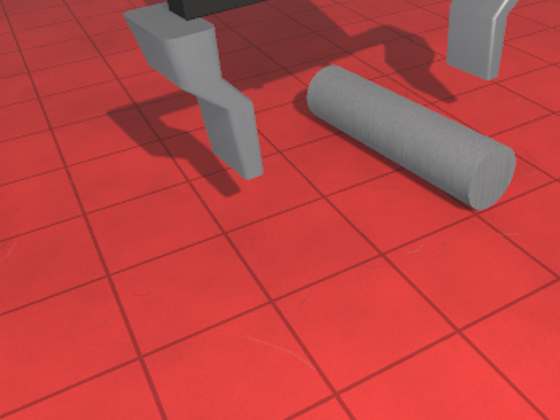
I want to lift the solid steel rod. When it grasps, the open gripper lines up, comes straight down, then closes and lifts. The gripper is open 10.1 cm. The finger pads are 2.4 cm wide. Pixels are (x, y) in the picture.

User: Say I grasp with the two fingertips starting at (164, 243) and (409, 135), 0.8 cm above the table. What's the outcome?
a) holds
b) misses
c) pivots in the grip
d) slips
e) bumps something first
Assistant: e
